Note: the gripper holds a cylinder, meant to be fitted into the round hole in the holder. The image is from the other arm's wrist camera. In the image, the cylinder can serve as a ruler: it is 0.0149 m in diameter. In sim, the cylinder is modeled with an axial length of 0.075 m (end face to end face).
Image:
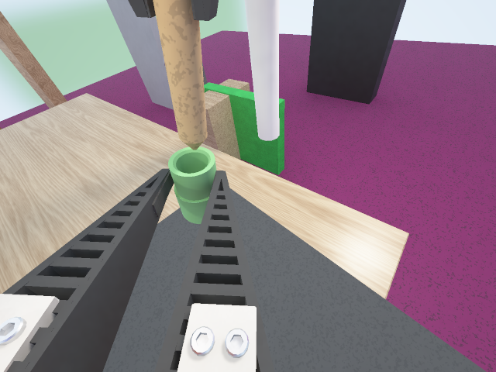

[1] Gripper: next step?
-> Swing the cylinder's rear end 4° left and 2° away from the camera, pivoting on its tip. Shift the cylinder 3.0 mm left and 8.3 mm toward the camera. Then slide it straight in.
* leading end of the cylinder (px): (194, 148)
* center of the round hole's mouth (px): (191, 160)
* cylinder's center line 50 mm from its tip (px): (181, 47)
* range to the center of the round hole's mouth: 12.2 cm
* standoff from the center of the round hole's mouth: 1.3 mm
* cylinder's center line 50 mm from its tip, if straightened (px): (173, 46)
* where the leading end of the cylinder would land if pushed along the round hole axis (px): (195, 150)
